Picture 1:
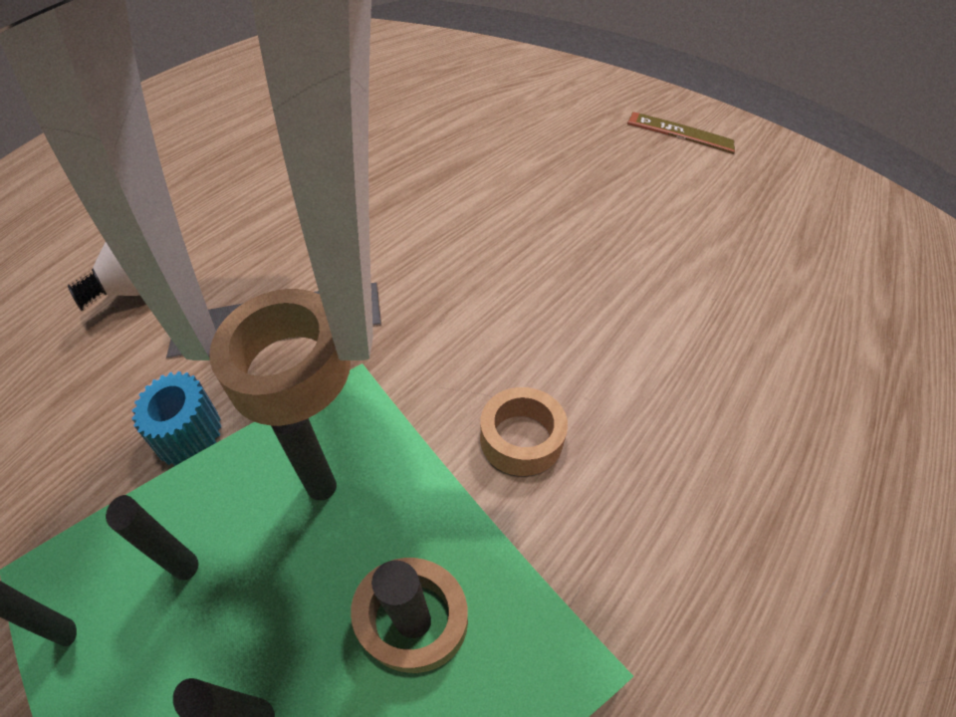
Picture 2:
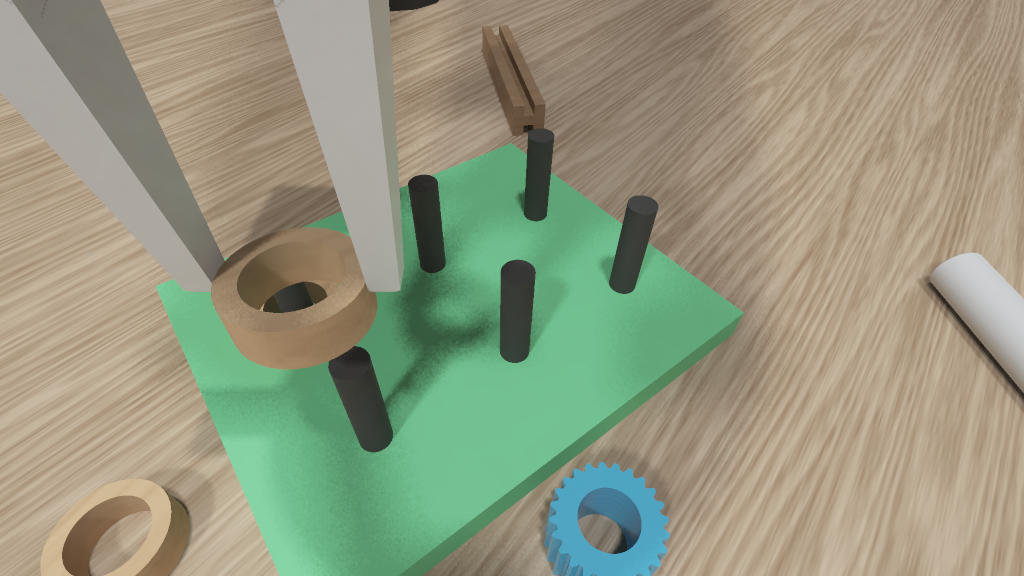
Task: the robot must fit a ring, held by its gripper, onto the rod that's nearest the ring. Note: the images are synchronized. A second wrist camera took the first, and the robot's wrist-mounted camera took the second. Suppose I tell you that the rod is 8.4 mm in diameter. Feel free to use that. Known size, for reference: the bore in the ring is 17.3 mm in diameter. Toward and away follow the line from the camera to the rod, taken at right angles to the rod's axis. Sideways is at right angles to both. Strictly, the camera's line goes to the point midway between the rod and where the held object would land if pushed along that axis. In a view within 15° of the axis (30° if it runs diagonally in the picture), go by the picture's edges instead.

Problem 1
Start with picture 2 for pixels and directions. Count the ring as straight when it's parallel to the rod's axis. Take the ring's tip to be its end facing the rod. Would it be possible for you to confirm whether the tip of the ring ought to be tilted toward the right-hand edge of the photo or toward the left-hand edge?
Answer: It ought to be tilted toward the right-hand edge.
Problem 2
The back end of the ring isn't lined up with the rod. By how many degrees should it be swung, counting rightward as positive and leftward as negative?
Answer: -2°
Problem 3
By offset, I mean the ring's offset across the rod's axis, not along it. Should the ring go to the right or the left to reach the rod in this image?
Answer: The right
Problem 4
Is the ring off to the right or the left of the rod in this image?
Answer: The left
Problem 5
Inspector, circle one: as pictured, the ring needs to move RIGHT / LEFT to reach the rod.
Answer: Right
